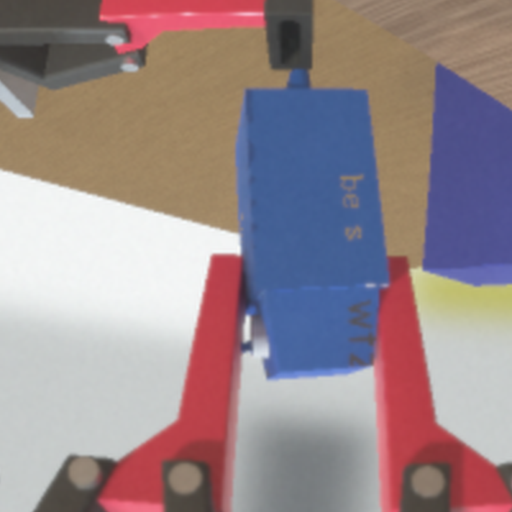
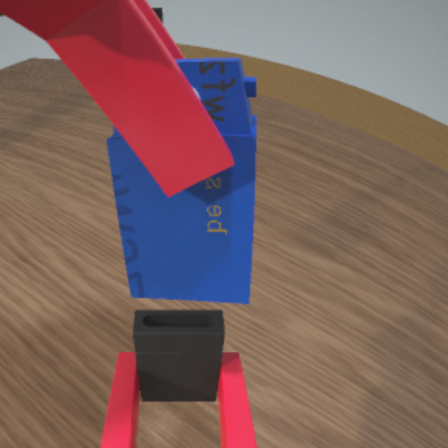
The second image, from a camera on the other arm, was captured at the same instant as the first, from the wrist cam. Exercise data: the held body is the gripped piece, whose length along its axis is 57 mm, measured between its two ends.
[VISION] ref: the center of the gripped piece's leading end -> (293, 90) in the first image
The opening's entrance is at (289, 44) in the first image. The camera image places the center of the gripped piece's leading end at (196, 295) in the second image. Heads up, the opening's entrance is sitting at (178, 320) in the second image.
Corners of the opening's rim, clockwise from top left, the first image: (276, 20), (300, 20), (301, 65), (280, 65)
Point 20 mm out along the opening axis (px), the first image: (287, 136)
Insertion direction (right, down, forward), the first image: [0.01, -0.98, 0.18]
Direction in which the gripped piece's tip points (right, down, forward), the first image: [-0.08, -0.97, 0.23]
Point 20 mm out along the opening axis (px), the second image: (178, 259)
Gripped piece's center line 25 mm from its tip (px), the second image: (192, 204)
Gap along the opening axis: 8 mm
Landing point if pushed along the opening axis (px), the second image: (195, 318)
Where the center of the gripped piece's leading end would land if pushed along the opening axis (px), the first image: (294, 54)
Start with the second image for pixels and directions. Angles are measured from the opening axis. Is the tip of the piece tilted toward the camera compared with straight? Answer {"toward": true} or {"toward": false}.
{"toward": true}
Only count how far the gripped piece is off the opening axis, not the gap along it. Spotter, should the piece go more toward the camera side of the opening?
Yes
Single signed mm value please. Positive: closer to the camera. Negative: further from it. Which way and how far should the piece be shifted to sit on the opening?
1
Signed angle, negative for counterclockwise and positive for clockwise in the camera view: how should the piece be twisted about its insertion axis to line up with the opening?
-9.6°
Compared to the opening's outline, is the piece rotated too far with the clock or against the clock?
with
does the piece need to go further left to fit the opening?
yes
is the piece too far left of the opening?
no
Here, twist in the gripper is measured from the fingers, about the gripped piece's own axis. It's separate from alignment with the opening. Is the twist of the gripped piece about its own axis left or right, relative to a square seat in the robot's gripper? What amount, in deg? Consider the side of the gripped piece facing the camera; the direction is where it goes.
9.5° left
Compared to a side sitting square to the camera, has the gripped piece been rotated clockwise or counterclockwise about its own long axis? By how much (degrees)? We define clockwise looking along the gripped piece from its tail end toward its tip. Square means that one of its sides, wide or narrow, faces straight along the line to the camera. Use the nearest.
9.2° clockwise
